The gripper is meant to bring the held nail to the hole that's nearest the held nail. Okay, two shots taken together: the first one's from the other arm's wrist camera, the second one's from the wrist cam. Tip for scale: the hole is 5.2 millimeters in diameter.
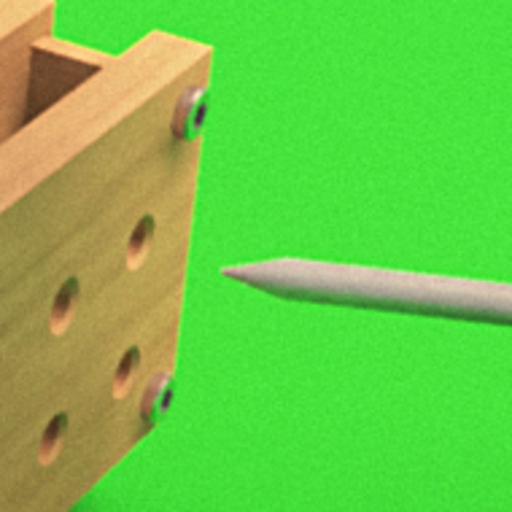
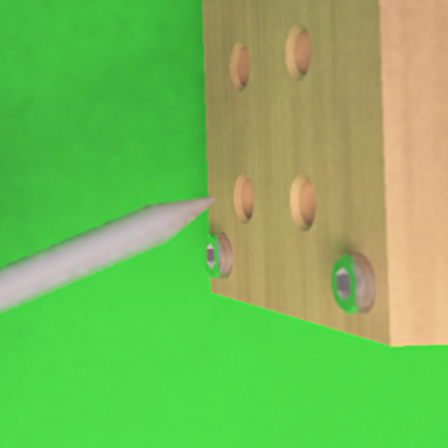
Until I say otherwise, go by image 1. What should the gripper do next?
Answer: Swing the held nail's rear end 12 deg toward the bottom of the picture and 18 deg toward the viewer, pivoting on its tip. Move the held nail 0.6 mm away from the viewer. Then push it straight in.
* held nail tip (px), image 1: [221, 271]
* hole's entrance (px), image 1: [140, 241]
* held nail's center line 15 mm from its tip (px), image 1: [357, 287]
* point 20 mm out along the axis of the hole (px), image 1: [301, 295]
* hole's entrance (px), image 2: [302, 202]
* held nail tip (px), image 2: [213, 199]
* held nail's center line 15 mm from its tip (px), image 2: [93, 250]
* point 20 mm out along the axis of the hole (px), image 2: [131, 206]
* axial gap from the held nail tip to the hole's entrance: 10.5 mm
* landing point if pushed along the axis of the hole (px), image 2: [302, 197]
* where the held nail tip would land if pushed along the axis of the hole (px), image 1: [137, 243]
